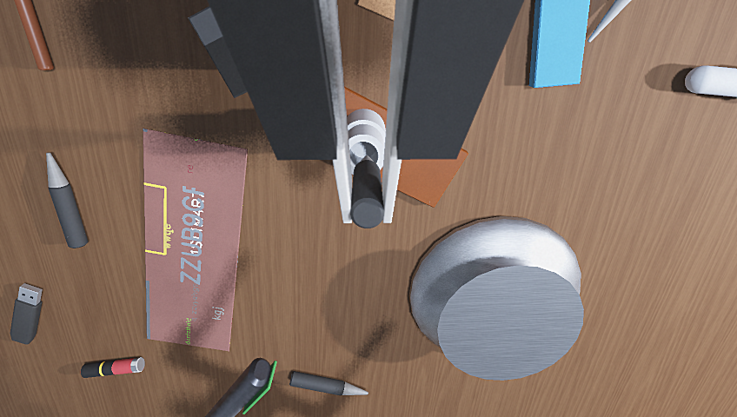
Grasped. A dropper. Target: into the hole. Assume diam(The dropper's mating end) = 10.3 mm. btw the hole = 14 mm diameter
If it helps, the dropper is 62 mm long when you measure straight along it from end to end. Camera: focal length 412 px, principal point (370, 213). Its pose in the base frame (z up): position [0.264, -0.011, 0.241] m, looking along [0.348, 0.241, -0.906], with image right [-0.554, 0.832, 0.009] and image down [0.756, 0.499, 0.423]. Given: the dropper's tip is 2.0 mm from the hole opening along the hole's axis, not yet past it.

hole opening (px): (363, 156)
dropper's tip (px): (366, 157)
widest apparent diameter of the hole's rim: 30 px
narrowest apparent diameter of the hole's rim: 29 px
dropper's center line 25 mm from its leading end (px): (366, 176)
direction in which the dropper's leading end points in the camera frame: [-0.01, -0.42, 0.91]
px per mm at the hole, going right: 2.2
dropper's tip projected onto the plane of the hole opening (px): (366, 156)
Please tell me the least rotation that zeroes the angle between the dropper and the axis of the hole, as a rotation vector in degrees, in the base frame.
[0, 0, 0]
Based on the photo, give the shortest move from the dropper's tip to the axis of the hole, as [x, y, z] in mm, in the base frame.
[0.9, -1.3, 0.0]
